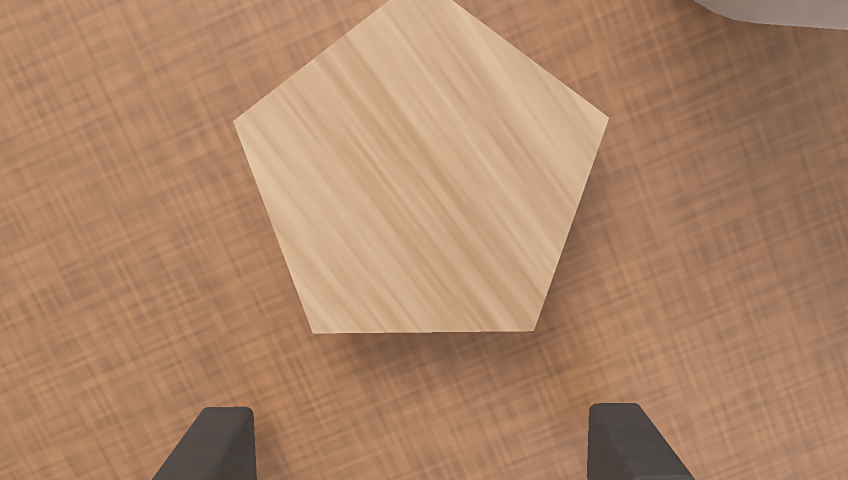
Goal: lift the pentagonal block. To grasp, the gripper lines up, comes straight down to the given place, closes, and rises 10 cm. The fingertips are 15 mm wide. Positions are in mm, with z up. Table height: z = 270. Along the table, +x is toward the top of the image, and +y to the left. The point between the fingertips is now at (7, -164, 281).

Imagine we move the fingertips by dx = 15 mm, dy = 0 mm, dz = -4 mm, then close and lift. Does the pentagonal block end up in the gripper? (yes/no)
no

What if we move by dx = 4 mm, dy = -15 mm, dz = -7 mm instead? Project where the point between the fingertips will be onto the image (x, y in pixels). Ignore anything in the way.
(490, 412)

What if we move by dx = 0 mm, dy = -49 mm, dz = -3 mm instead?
(650, 436)
